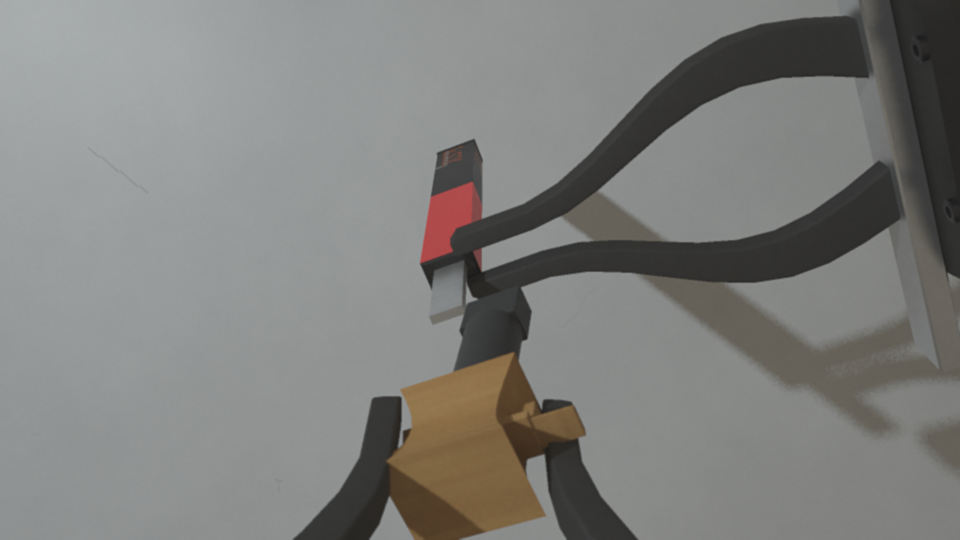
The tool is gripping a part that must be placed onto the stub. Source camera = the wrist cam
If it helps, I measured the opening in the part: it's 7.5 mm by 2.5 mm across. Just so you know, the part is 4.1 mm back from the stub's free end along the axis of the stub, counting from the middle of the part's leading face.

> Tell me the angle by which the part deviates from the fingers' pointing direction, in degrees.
7.1 degrees
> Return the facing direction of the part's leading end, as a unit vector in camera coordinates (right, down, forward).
[0.12, -0.42, 0.90]
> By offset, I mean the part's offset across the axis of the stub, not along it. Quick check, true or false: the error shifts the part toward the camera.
True
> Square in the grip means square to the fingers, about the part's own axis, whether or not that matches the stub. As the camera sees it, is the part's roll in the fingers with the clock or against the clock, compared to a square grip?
against the clock
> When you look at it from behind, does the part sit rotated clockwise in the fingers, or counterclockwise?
counterclockwise
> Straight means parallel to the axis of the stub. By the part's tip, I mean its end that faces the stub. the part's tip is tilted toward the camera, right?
yes
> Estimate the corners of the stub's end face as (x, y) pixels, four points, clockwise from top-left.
(428,316), (461,305), (465,313), (432,325)
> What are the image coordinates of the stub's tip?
(447,315)
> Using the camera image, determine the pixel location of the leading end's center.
(499,307)
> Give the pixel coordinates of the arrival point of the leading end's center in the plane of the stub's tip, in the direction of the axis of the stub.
(499,298)
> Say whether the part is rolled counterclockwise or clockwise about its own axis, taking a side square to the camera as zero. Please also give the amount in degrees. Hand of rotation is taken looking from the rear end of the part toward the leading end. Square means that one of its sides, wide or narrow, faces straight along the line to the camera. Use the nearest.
counterclockwise, 34.3 degrees
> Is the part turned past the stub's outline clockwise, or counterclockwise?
counterclockwise
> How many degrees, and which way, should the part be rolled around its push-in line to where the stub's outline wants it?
2.9° clockwise.
